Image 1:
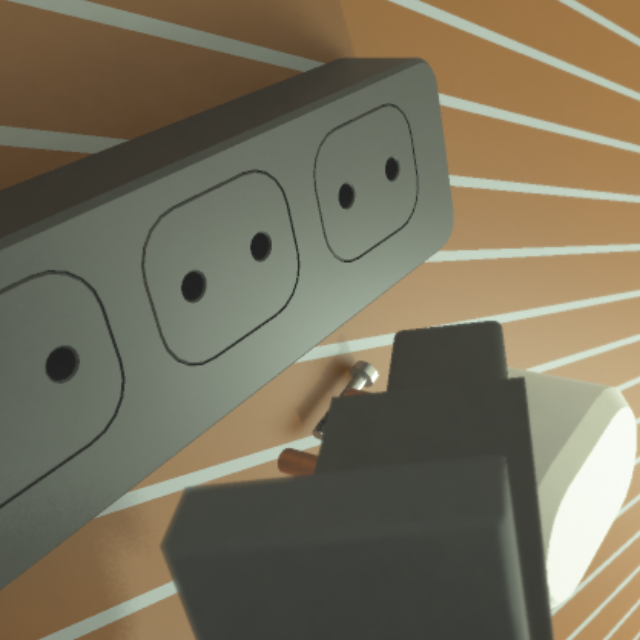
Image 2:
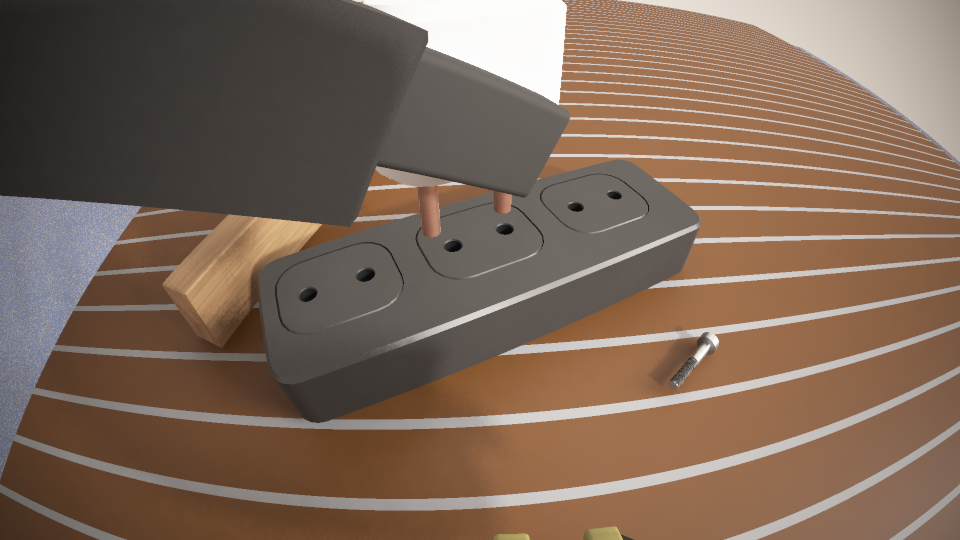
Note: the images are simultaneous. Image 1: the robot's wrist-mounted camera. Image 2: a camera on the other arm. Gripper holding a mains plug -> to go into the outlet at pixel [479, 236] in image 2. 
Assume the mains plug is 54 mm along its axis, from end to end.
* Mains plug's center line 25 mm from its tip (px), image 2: (465, 127)
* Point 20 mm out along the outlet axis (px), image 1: (308, 277)
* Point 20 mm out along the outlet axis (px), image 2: (478, 186)
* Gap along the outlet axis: 27.5 mm
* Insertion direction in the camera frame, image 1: [-0.87, -0.13, 0.48]
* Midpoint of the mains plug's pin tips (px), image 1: (317, 428)

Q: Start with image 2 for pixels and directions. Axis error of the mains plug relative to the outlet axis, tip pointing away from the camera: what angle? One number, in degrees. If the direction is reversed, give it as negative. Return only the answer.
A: 0

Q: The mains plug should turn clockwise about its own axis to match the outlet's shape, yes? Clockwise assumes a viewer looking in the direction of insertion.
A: Yes

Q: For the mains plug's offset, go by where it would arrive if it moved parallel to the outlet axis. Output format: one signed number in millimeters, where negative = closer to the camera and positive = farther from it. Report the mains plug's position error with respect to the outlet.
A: -26.3
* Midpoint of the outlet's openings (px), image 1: (229, 265)
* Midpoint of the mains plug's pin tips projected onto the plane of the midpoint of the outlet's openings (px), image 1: (206, 399)
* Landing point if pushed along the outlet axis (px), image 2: (470, 297)

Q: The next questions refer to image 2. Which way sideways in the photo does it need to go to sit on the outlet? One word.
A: right

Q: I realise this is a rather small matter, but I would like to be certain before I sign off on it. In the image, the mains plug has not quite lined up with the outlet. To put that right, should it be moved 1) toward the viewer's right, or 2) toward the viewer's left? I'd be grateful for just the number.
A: 1
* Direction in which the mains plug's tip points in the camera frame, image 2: [0.01, 0.71, 0.70]
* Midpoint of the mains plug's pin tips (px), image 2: (468, 221)

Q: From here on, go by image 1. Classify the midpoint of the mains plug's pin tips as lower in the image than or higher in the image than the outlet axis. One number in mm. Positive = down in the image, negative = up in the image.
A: 26.4

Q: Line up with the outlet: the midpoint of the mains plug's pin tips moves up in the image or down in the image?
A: Up
